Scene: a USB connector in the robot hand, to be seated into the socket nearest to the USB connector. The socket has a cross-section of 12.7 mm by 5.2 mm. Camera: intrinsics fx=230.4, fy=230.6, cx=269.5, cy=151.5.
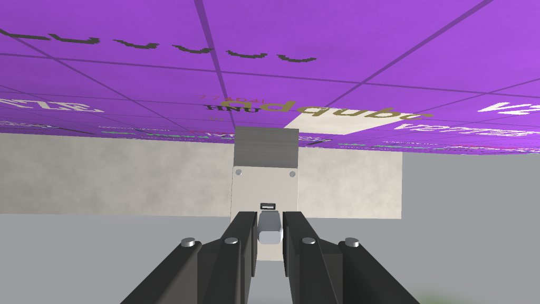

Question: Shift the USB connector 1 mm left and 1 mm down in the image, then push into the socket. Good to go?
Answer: Not yet. Tilt the USB connector's rear end 2 deg right and 2 deg up in the image, pivoting on its tip. Roll it 2 deg clockwise, as seen from its rear end. Then make that move, and guide it straight in.
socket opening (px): (267, 206)
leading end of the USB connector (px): (270, 213)
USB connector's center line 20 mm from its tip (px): (270, 222)
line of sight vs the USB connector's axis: 15 deg
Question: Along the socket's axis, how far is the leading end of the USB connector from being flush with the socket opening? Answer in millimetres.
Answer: Hard to tell from nearly end-on: about 27 to 48 mm. A side view would settle it.
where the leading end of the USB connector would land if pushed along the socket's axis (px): (268, 205)
